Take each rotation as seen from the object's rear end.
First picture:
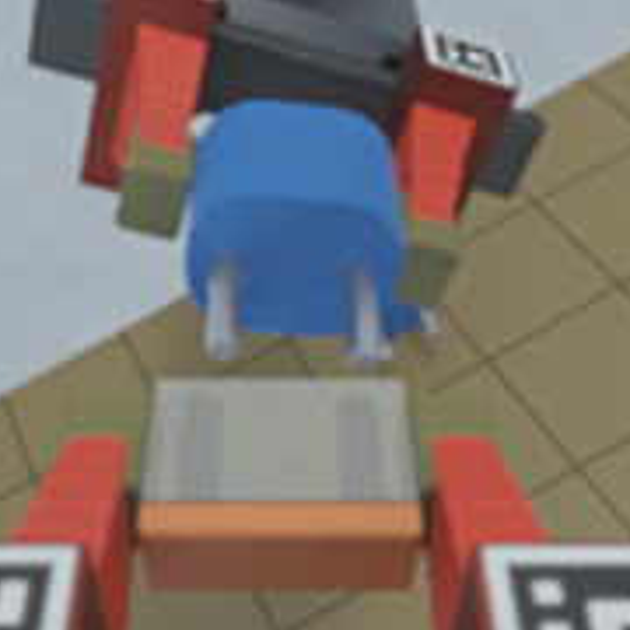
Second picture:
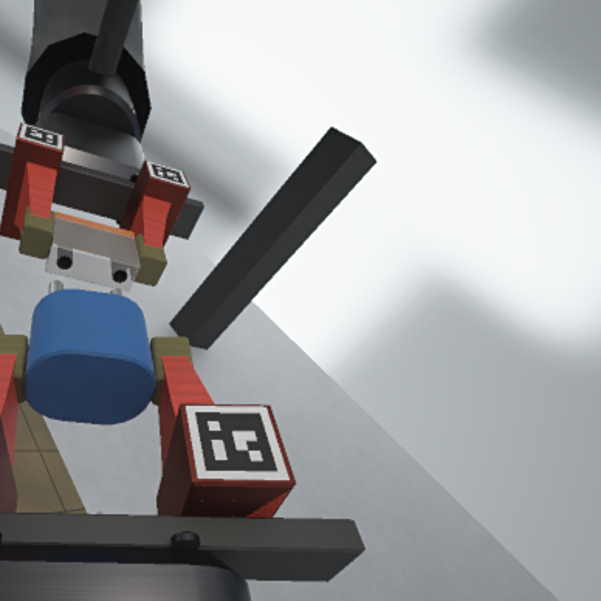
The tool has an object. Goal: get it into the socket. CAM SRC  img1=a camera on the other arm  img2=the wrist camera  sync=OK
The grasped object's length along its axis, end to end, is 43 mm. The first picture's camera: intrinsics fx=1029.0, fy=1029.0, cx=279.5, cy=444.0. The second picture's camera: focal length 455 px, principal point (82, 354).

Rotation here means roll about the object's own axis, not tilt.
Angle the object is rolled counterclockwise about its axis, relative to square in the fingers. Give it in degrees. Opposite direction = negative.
-9
